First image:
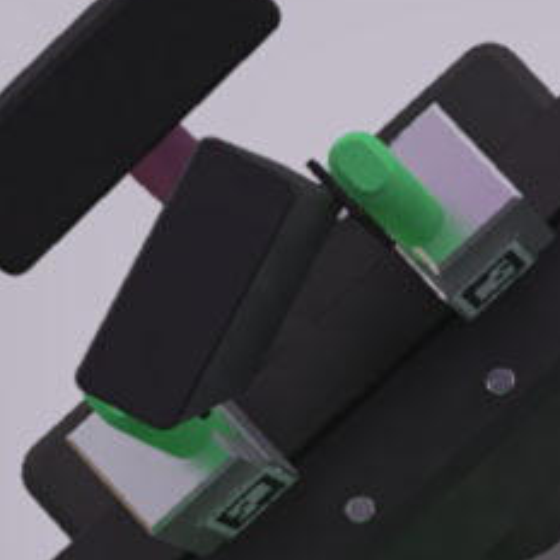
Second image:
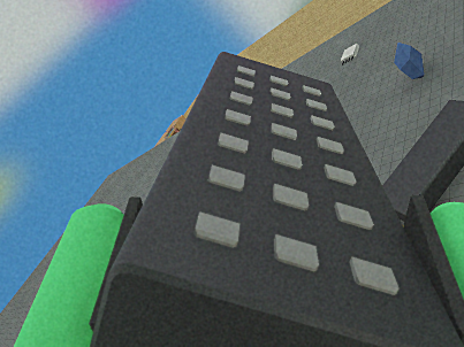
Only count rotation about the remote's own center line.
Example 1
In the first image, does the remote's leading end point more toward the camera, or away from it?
toward
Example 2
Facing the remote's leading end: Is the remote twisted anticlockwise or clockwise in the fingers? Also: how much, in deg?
anticlockwise, 19.0°
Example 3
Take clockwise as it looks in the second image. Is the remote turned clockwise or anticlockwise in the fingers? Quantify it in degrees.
clockwise, 19.0°
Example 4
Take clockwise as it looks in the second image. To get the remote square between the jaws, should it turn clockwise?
no
